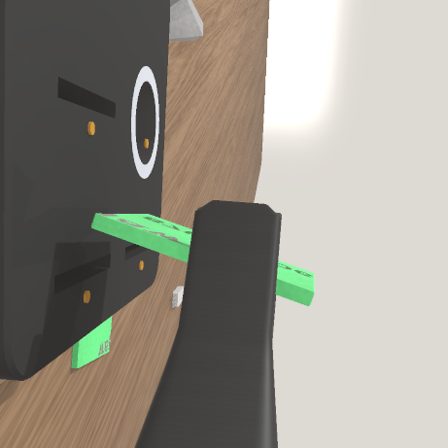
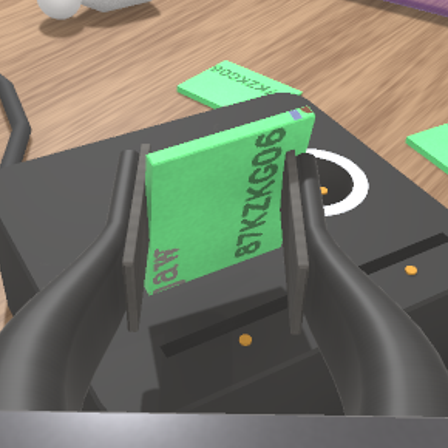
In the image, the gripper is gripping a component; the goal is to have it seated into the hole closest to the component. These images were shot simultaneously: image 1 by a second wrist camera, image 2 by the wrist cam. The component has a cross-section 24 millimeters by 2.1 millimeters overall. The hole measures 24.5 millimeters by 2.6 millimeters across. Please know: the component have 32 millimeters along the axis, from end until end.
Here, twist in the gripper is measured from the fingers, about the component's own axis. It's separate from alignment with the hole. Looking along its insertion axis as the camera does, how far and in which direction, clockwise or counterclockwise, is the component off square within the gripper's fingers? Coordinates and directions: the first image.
It's 27° counterclockwise off square in the fingers.
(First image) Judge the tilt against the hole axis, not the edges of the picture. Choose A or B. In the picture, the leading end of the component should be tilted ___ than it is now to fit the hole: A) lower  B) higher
A
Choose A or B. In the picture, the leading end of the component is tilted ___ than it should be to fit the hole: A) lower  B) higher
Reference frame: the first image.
B
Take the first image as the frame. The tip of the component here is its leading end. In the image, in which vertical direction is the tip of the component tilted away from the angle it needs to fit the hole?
Up
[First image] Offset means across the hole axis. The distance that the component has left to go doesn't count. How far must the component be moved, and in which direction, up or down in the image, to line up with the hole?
8.7 mm down
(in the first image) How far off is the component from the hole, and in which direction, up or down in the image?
8.7 mm up
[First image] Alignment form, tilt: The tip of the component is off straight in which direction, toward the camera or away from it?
The tip is off straight by 2° away from the camera.
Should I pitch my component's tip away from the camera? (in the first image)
No.
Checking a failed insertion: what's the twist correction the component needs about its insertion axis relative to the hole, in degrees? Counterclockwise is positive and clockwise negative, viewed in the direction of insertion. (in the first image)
3°
